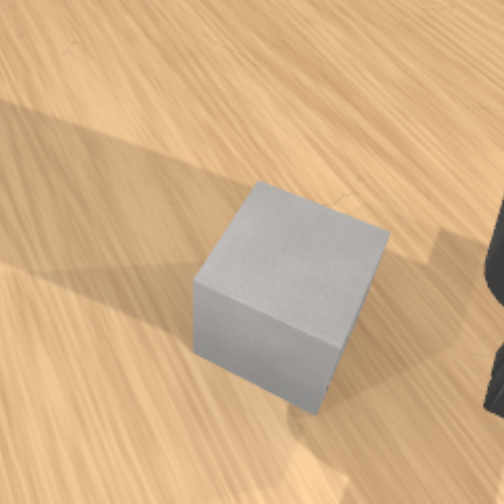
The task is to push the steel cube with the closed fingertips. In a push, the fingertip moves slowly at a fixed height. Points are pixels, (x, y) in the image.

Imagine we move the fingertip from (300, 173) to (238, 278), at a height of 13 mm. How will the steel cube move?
It slides, and turns counterclockwise by about 45° (seen from above).
